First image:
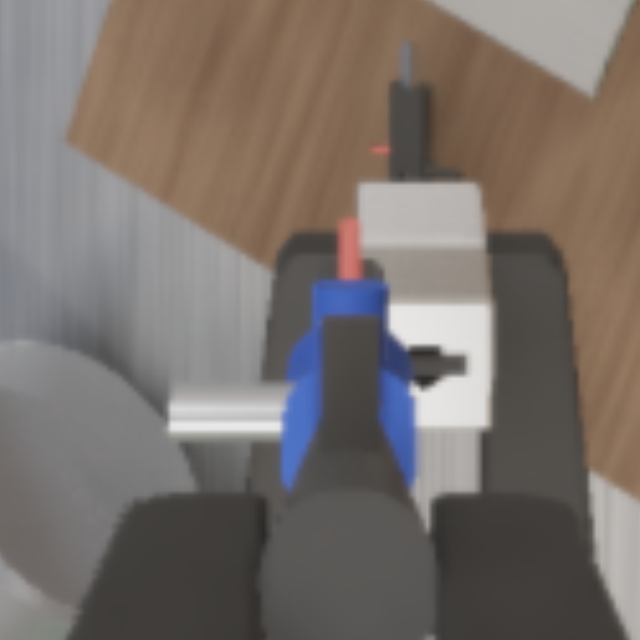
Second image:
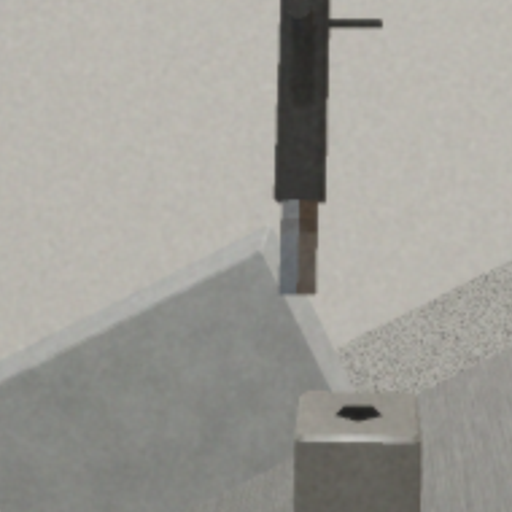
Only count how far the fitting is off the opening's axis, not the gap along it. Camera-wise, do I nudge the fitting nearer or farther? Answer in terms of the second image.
nearer
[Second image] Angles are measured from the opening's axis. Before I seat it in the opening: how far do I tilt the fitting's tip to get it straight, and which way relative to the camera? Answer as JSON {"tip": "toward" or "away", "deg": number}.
{"tip": "away", "deg": 16}
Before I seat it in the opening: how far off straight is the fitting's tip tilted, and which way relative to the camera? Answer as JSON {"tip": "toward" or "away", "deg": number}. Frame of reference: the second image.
{"tip": "toward", "deg": 16}
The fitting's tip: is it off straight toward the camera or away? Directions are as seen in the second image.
Toward, by 16°.
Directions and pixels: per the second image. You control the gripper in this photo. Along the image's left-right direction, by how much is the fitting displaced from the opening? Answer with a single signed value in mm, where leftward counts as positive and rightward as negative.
+6 mm
